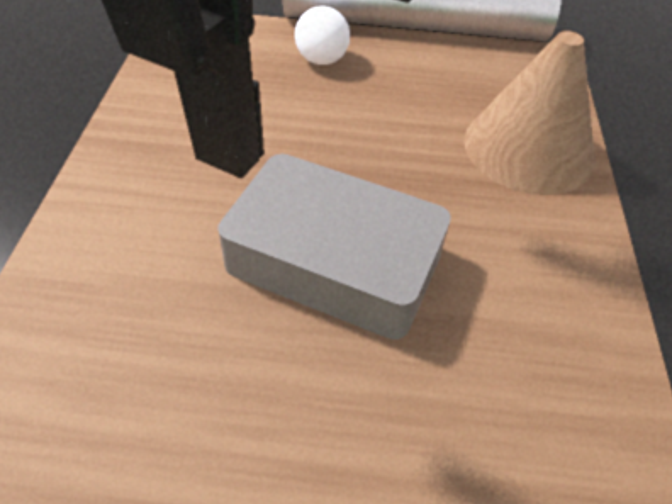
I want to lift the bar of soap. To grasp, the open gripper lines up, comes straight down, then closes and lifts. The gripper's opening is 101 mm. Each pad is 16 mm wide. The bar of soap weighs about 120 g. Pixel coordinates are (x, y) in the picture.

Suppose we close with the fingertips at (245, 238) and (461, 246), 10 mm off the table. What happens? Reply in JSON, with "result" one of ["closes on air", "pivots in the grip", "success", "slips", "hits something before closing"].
{"result": "hits something before closing"}
